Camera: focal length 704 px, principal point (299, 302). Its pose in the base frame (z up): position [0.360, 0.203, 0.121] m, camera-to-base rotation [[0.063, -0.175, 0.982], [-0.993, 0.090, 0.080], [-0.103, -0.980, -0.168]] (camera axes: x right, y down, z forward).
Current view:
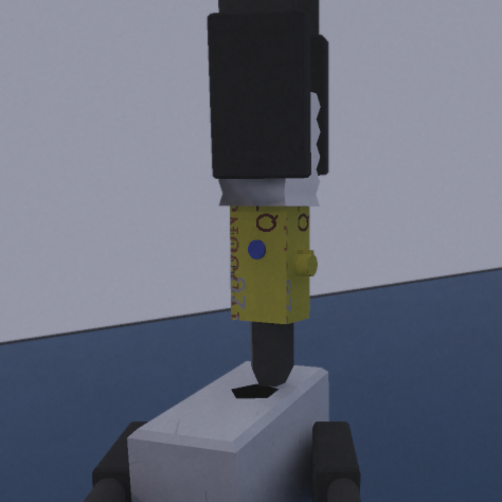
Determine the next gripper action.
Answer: Swing the held fitting's rear end 3.8° nearer to the camera, pivoting on its leading end. Twist it 7.8° anticlockwise, as seen from its rear end. Shift the held fitting 3.1 mm to the left and 2.8 mm nearer to the camera. Then slide it straight in.
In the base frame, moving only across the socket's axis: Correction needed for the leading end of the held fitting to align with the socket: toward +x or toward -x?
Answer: -x
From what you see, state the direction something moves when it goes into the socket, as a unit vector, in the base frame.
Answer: [0.02, 0.08, -1.00]
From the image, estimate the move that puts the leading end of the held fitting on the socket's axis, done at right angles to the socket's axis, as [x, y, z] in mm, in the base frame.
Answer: [-3.1, 2.7, 0.2]
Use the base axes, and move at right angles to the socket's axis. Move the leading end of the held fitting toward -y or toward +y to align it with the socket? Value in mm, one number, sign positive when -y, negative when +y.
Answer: -2.7
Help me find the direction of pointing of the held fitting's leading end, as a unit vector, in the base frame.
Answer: [-0.05, 0.10, -0.99]
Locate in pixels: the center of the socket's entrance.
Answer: (254, 391)
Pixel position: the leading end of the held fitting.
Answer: (270, 383)
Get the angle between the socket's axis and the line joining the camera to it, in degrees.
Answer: 71.8
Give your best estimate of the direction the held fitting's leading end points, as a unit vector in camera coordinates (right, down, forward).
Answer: [0.00, 0.99, 0.12]
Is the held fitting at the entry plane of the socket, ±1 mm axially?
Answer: Yes
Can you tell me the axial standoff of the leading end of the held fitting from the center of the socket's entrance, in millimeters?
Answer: 0.6
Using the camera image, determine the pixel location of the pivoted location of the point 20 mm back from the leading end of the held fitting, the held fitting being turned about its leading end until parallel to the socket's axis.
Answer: (267, 276)
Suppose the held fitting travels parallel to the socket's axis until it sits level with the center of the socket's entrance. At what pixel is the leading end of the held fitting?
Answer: (270, 386)
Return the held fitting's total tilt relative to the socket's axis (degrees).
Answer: 4.1
